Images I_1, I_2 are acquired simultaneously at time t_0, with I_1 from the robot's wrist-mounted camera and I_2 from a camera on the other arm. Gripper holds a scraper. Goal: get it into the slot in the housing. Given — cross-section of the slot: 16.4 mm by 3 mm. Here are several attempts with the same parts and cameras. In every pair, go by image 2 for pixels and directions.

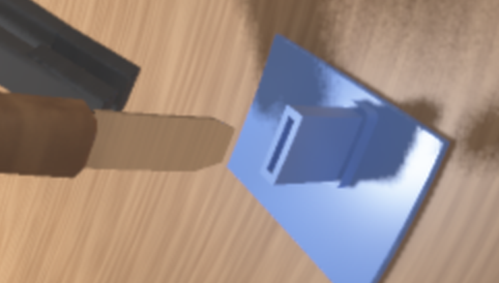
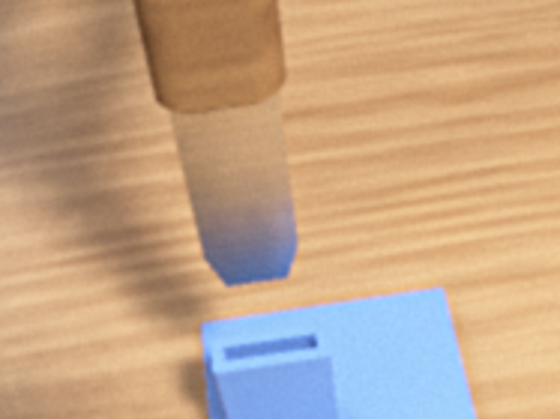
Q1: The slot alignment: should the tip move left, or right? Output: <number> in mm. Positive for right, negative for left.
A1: 0
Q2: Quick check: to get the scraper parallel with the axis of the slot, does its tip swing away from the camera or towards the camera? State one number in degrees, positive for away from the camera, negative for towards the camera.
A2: 0
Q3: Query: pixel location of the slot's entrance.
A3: [270, 347]
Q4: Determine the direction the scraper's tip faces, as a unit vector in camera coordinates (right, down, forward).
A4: [-0.02, 0.59, 0.80]

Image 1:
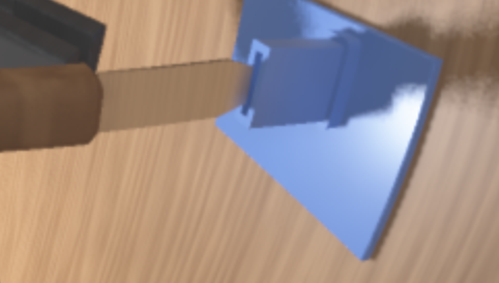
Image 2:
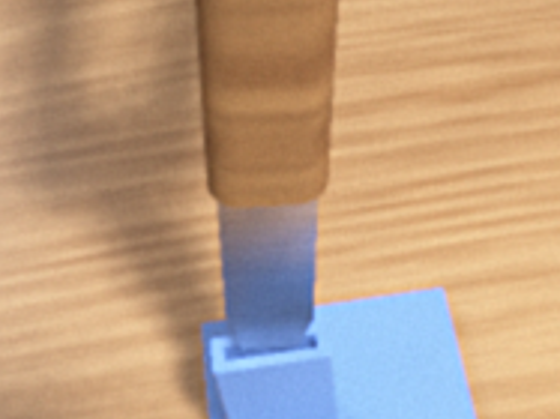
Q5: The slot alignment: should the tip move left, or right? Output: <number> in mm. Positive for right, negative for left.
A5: 0
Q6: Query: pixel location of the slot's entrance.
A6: [270, 347]
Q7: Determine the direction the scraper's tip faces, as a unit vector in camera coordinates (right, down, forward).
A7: [-0.12, 0.60, 0.79]

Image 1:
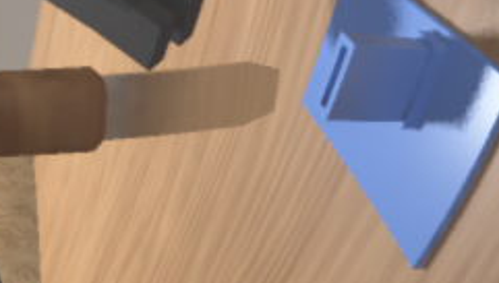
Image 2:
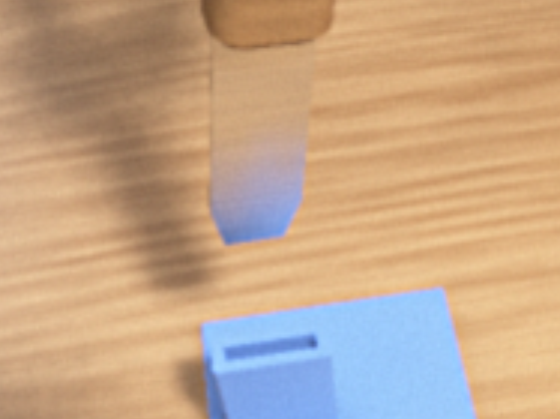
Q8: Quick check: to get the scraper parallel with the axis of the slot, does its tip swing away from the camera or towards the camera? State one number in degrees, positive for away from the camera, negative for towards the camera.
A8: 3
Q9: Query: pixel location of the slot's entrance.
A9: [270, 347]
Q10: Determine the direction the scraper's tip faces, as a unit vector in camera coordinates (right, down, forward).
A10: [-0.16, 0.65, 0.74]
